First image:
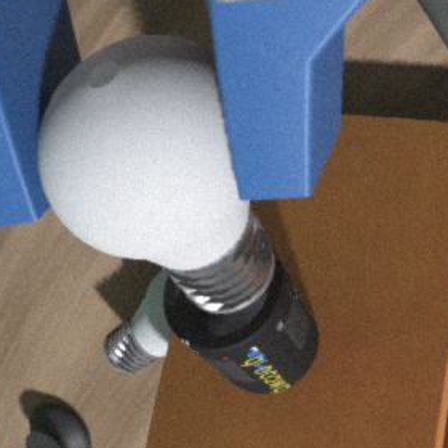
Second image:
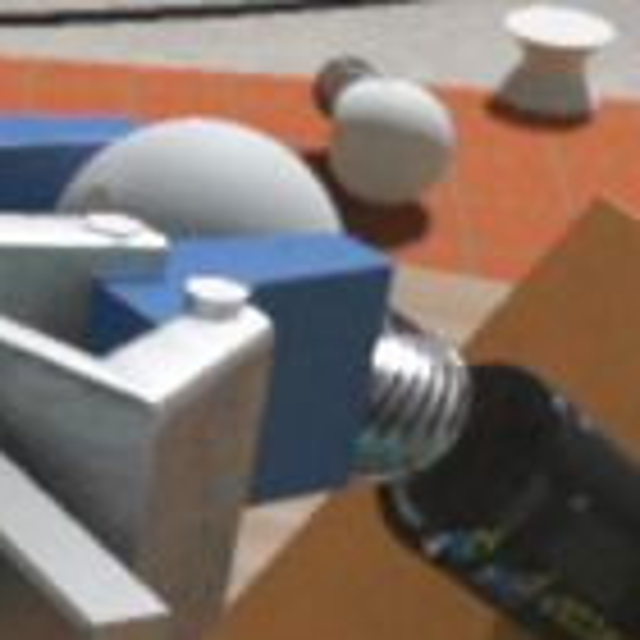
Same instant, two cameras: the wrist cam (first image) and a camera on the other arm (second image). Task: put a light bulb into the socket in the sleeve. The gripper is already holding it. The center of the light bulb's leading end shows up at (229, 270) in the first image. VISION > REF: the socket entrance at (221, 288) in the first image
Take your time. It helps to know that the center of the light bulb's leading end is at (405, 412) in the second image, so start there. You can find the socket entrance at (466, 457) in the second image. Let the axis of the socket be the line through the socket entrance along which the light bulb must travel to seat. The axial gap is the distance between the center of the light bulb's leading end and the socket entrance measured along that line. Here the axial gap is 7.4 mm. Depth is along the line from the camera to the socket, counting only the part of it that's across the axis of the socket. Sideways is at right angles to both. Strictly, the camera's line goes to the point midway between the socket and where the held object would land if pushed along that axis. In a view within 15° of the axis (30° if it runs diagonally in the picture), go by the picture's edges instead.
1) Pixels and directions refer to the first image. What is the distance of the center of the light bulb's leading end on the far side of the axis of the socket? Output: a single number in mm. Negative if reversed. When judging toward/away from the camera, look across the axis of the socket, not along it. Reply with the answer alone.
-3
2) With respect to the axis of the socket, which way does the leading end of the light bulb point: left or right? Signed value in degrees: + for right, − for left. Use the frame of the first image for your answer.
-2
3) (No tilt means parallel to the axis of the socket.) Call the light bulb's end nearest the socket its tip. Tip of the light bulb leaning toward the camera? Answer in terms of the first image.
Yes
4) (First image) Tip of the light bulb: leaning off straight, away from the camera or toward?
Toward
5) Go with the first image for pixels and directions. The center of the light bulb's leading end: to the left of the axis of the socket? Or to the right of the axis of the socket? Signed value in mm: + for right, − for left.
3
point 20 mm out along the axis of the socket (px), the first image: (180, 239)
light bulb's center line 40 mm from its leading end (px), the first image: (134, 125)
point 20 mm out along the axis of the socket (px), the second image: (363, 375)
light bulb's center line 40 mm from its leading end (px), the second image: (162, 250)
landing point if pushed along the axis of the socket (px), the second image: (442, 441)
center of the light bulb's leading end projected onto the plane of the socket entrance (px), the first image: (242, 287)
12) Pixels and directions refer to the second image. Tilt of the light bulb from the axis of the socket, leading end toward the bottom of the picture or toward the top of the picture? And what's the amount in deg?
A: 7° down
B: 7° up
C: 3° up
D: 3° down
C
